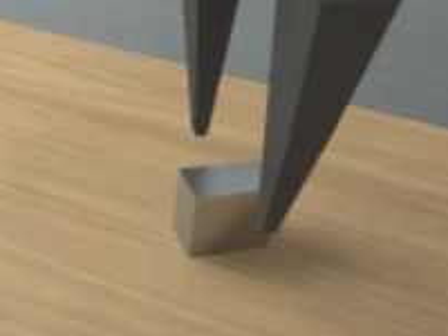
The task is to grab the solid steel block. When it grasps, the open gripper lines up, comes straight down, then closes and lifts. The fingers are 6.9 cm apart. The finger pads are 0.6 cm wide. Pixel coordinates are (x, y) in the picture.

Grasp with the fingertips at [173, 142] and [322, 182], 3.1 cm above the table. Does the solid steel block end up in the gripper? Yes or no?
No
